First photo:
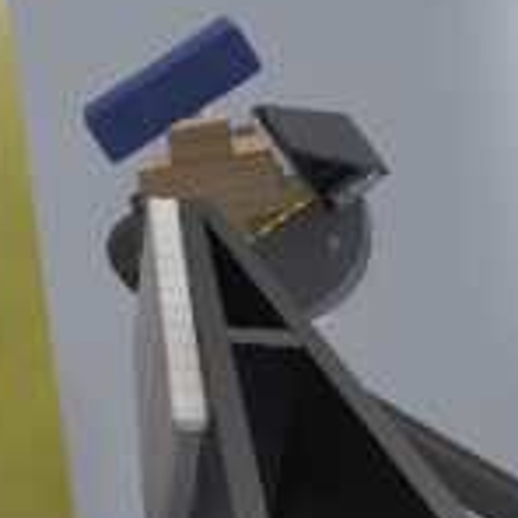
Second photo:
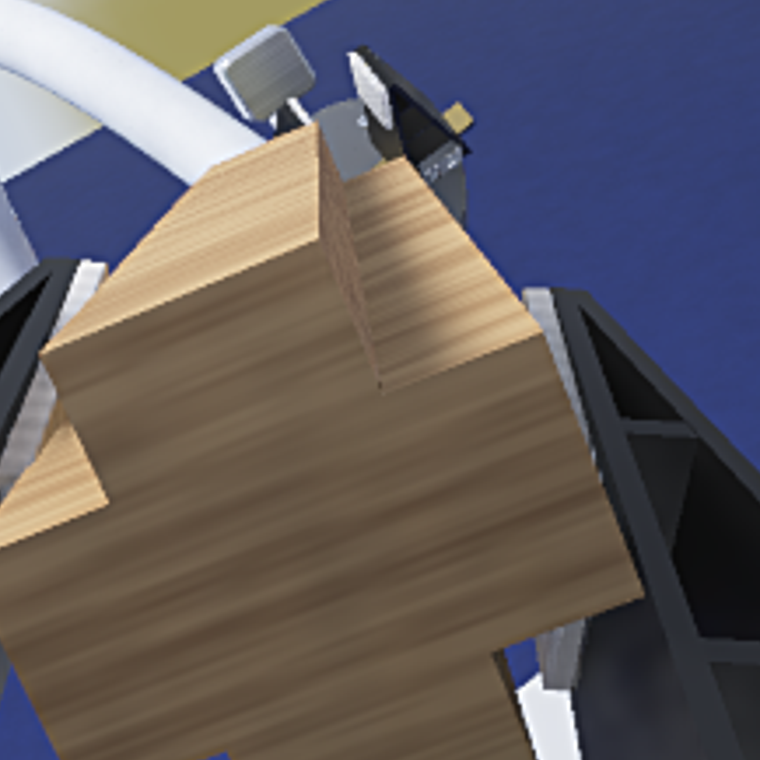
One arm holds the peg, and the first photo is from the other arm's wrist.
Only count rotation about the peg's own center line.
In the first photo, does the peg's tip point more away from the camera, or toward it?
Toward
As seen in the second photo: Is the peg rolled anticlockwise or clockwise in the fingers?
Anticlockwise
